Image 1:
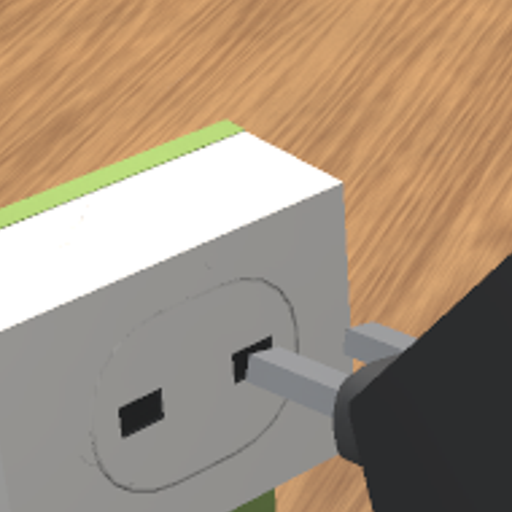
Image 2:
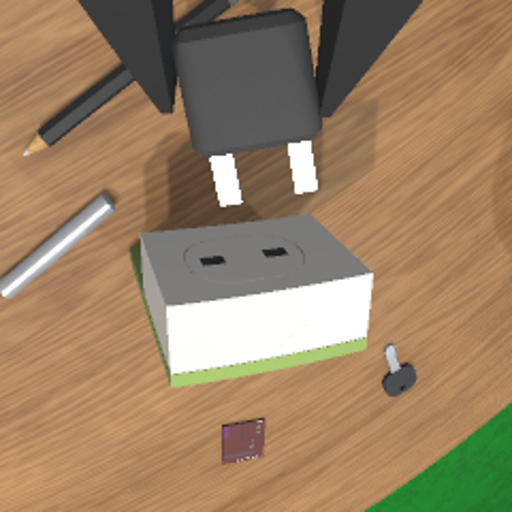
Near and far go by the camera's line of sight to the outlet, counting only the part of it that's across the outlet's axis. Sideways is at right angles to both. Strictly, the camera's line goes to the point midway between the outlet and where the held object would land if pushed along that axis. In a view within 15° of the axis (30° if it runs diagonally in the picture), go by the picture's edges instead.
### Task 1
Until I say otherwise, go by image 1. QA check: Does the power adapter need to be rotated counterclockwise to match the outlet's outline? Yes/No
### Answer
Yes
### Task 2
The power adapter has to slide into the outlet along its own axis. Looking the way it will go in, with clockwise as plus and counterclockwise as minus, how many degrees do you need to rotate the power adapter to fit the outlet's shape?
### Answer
-18°
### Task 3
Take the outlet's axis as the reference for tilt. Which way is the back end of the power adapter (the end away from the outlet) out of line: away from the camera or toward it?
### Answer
Away from the camera
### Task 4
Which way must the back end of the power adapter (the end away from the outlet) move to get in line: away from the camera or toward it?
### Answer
Toward it
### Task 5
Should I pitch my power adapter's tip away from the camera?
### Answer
Yes.
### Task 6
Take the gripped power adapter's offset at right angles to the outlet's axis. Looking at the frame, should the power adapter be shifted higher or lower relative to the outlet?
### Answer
Lower
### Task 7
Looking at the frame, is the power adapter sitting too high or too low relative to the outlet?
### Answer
Too high
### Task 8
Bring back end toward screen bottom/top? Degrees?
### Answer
Toward screen bottom, 8°
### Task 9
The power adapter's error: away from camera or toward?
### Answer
Toward the camera.
